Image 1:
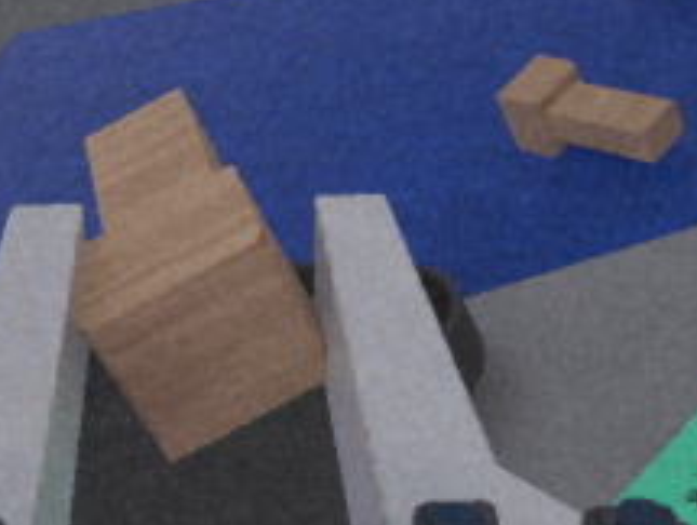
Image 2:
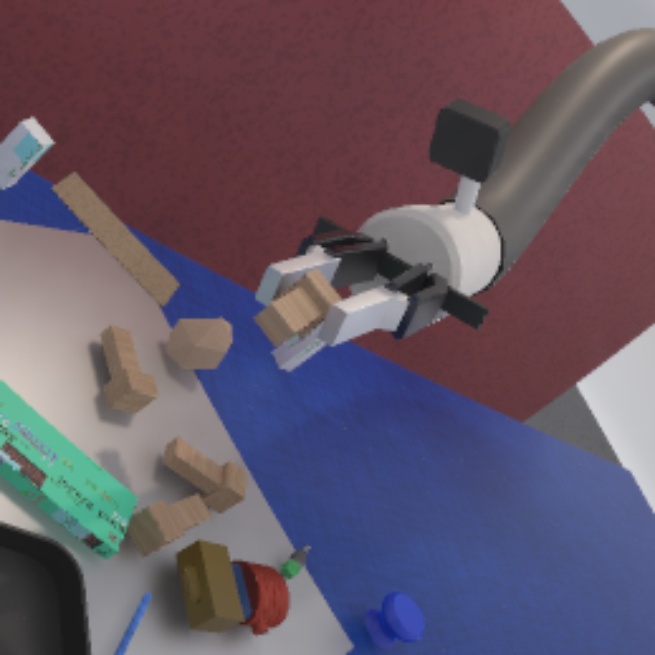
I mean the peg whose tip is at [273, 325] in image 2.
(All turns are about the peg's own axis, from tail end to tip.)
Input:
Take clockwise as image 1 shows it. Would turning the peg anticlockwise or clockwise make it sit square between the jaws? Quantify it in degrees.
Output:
Clockwise, 25°
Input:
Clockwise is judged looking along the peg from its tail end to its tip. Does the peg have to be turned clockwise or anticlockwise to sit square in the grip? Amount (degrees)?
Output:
Clockwise, 25°
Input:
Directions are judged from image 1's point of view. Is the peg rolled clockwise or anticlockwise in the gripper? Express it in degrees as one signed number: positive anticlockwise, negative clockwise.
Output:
25
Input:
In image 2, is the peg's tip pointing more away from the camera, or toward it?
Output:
Toward
